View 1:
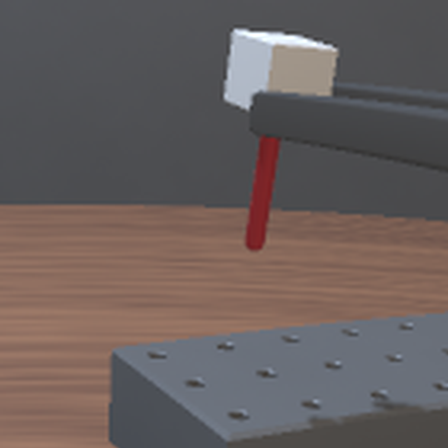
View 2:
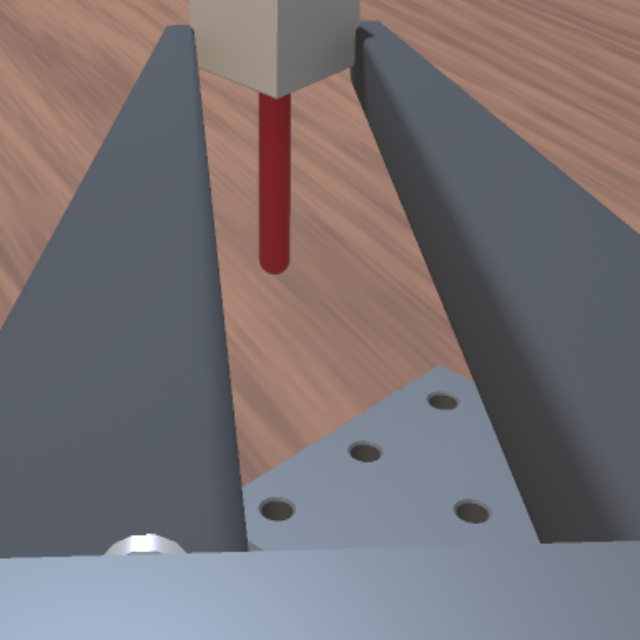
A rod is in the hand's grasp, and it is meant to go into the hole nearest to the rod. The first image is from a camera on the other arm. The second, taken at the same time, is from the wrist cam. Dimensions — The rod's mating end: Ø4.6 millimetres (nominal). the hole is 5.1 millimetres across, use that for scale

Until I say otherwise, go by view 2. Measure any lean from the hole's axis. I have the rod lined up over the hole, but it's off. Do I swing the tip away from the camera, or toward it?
Toward the camera.
